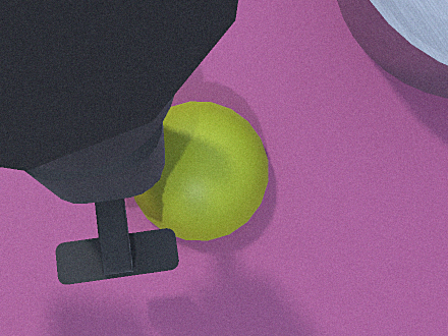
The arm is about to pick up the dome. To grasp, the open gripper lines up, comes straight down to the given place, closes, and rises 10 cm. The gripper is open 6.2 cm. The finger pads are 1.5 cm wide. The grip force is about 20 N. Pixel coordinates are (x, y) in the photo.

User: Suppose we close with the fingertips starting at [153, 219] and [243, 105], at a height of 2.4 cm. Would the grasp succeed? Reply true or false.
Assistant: false
